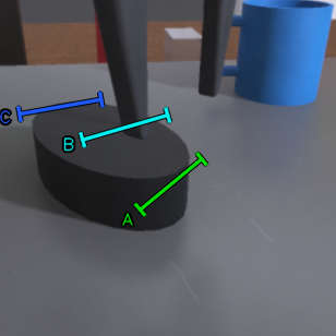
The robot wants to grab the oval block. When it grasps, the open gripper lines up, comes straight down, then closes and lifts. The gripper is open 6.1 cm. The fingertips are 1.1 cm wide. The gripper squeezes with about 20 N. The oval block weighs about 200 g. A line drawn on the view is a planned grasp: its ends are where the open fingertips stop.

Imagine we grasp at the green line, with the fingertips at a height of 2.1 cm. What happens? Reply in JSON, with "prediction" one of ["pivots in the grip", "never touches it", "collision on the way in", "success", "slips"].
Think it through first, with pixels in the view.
Open fingertips: [140, 209] and [201, 159]
Way in: clear.
The fingers overlap it by 1.1 cm from their tips.
They meet a corner or a slope.
That's too steep for friction to hold.
Answer: {"prediction": "slips"}
